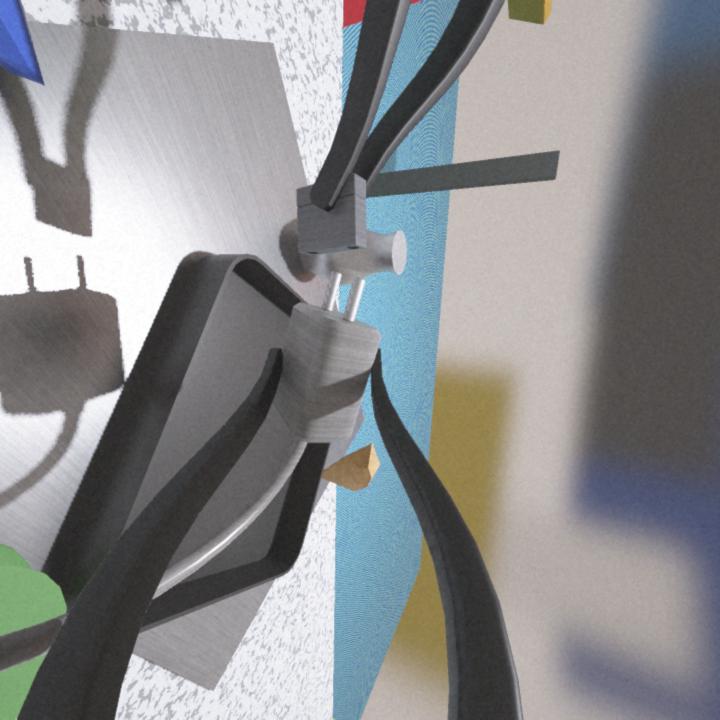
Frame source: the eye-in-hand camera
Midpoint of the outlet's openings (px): (331, 250)
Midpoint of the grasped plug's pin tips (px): (347, 274)
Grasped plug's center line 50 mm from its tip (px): (314, 397)
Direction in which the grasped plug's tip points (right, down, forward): [0.28, -0.94, -0.21]
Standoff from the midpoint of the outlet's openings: 9.7 mm
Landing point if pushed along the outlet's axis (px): (347, 248)
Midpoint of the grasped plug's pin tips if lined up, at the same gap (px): (332, 276)

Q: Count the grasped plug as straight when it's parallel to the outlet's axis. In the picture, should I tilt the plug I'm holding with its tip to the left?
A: Yes

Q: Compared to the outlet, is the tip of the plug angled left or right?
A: Right.

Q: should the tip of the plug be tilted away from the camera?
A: yes

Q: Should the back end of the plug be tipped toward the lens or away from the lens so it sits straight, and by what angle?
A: Toward the lens, 5°

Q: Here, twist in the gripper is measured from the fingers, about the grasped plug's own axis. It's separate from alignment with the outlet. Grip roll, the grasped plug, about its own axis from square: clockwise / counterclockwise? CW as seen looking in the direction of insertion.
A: Clockwise

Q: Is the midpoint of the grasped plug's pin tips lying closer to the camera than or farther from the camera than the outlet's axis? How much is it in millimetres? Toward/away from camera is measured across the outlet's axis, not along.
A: Closer, 4.8 mm

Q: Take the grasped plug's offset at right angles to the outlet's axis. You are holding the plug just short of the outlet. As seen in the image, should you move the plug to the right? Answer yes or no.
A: No

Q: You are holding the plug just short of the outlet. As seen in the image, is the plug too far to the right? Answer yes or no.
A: Yes

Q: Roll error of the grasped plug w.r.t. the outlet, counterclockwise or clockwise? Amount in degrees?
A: Counterclockwise, 27°

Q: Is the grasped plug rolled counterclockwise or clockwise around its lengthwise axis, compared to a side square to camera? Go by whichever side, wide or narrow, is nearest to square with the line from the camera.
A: Clockwise
